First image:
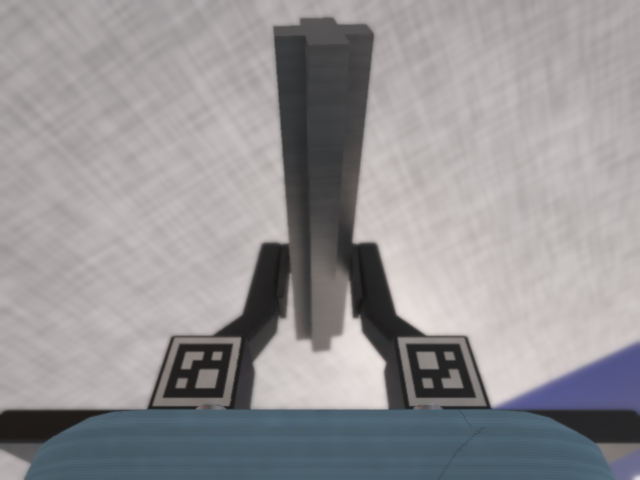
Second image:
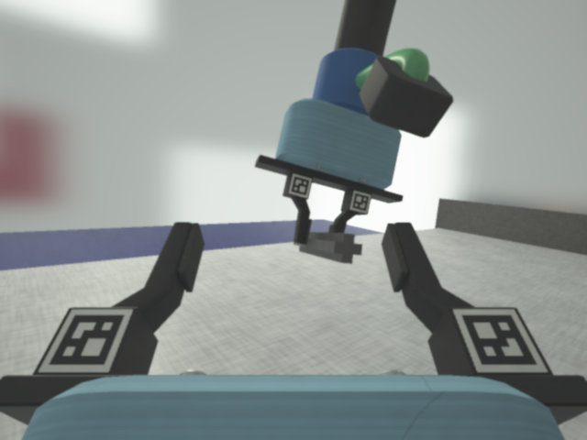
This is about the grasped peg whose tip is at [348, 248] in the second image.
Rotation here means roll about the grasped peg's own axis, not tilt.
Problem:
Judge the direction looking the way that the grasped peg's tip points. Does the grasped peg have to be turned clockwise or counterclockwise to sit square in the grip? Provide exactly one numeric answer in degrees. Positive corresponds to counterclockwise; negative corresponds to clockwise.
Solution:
7

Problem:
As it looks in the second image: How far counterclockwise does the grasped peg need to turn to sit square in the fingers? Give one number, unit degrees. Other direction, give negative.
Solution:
-7

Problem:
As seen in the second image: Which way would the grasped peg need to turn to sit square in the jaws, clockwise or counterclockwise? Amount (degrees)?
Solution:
clockwise, 7°

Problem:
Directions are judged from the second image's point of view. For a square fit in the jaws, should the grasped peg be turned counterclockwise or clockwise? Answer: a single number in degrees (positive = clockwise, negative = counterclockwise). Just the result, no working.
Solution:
7
